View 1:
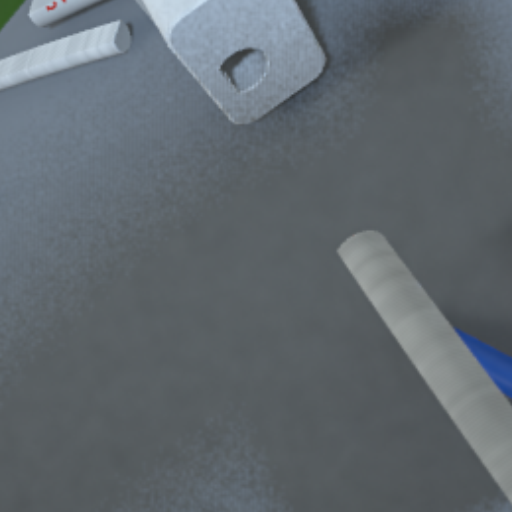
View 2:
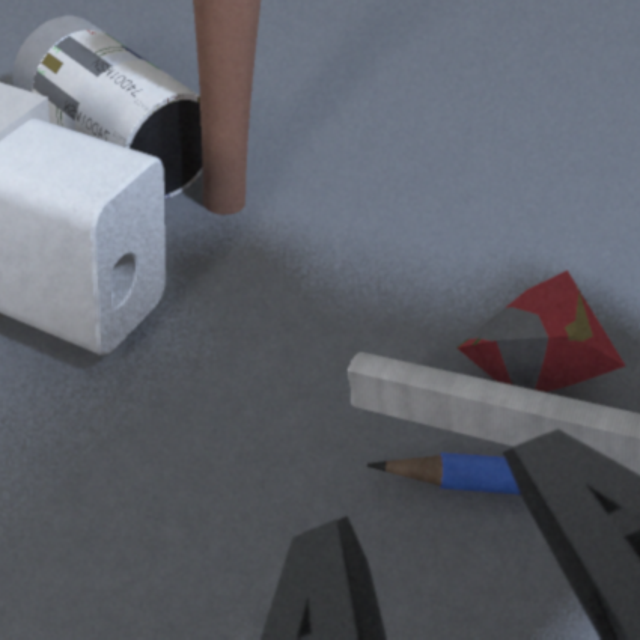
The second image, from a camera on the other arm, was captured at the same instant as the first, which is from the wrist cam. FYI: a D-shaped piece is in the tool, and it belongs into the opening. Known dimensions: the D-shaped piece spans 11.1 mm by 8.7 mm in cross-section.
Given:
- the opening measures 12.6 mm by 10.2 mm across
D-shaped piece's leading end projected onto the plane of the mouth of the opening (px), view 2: (118,287)
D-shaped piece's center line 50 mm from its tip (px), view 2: (607,438)
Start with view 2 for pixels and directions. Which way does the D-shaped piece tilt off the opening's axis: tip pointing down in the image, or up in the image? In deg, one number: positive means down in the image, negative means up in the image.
7
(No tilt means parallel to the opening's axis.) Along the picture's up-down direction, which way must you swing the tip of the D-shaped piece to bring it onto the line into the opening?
Upward
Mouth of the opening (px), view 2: (122,281)
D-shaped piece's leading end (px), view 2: (355,378)
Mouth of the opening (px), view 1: (243,71)
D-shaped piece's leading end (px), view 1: (358,251)
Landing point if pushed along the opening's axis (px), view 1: (239,76)
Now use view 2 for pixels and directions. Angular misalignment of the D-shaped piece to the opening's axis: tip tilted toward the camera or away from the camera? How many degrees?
Away, 6°
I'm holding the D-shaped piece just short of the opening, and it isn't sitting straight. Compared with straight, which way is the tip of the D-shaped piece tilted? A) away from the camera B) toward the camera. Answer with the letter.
A
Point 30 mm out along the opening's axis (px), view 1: (298,151)
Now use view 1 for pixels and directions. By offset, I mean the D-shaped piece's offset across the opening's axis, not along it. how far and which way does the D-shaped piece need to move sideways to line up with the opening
1.5 mm right
